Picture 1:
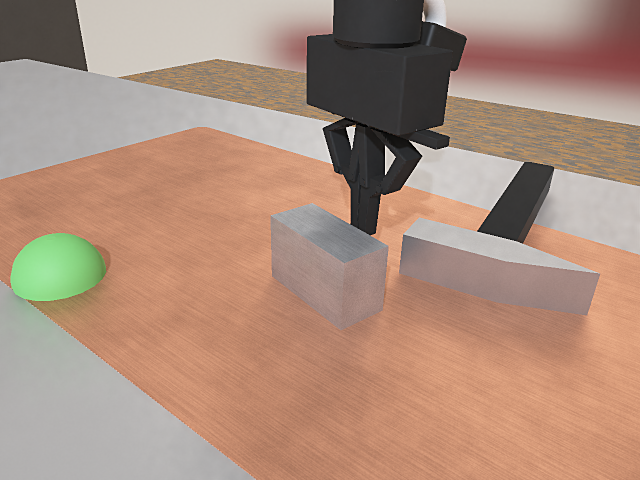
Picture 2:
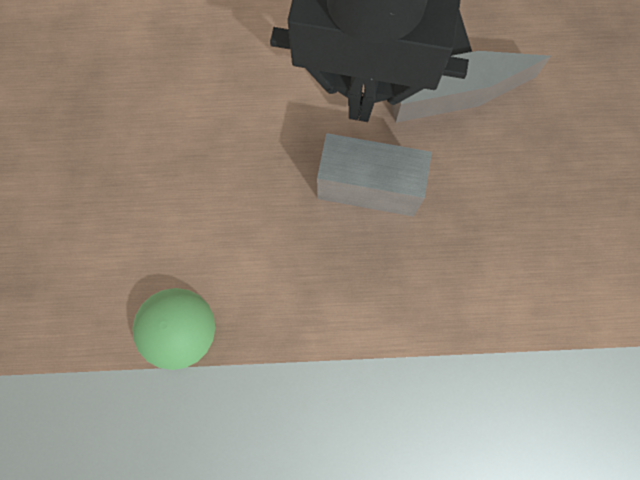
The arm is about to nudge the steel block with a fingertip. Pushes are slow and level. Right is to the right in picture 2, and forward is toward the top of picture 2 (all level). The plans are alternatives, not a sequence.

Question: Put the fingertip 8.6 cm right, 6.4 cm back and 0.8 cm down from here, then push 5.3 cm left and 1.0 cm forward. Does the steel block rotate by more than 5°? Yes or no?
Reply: No

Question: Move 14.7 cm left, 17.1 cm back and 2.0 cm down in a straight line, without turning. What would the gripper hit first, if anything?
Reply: The steel block

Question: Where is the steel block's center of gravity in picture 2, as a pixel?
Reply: (371, 176)

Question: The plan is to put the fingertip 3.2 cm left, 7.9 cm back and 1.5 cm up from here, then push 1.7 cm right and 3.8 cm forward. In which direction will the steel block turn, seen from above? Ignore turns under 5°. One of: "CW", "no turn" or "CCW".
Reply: CW

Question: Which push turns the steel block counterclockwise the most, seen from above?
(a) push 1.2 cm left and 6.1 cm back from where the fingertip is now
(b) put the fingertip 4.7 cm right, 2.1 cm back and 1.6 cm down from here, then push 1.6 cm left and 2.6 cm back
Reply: (a)

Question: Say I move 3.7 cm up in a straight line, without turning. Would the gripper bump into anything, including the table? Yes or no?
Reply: No

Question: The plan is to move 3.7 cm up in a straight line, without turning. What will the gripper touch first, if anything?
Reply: Nothing

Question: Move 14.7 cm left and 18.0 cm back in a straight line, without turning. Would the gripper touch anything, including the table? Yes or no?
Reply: Yes
